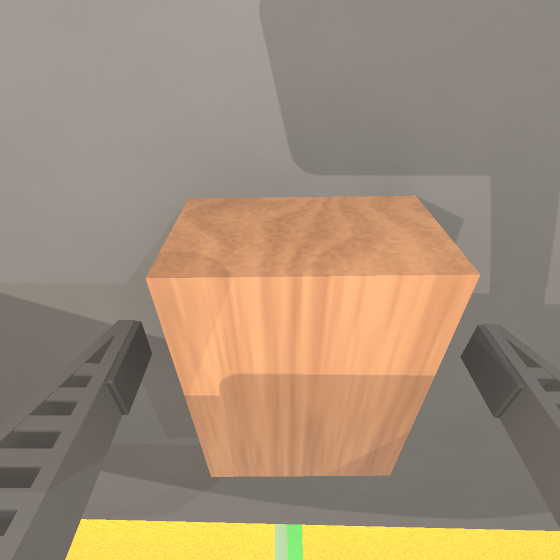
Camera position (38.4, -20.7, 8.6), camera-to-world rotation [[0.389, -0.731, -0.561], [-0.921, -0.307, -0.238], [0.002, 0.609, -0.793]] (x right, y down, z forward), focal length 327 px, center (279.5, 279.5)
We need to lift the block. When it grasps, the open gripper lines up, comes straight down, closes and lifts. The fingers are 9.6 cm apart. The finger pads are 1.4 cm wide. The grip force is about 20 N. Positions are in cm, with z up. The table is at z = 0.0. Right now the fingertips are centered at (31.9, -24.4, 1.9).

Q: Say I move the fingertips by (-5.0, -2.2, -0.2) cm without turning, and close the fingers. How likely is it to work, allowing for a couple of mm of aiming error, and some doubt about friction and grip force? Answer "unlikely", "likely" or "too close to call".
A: too close to call
